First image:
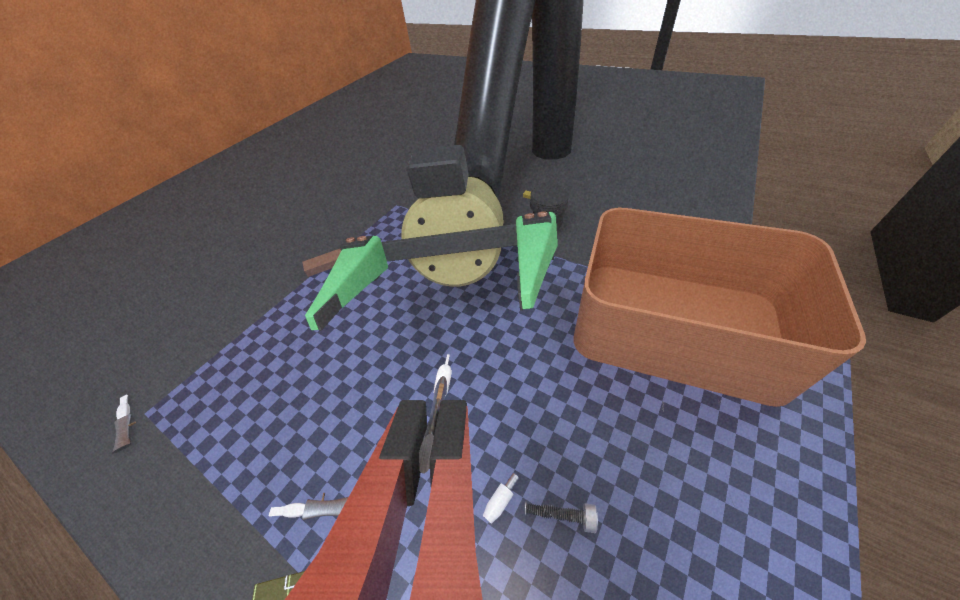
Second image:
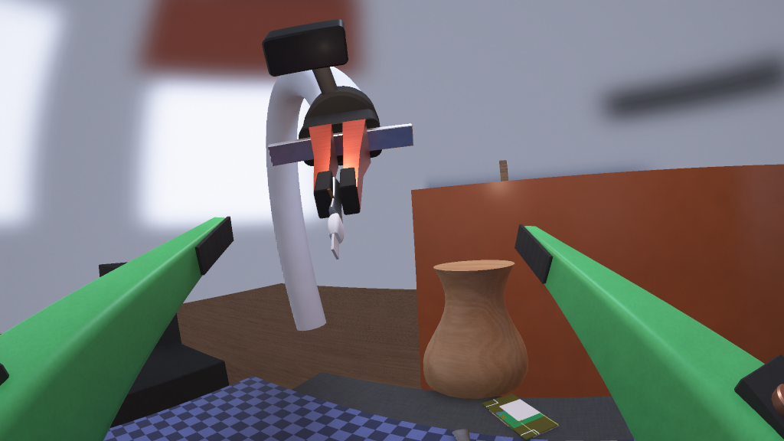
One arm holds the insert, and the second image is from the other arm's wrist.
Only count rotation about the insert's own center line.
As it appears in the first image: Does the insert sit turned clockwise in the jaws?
Yes
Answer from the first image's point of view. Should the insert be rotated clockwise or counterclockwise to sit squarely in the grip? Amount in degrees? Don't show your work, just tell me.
Counterclockwise, 12 degrees
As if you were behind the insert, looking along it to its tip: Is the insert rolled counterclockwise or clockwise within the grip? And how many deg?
Clockwise, 12 degrees
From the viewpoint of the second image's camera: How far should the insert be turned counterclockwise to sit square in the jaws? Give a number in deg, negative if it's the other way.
-12
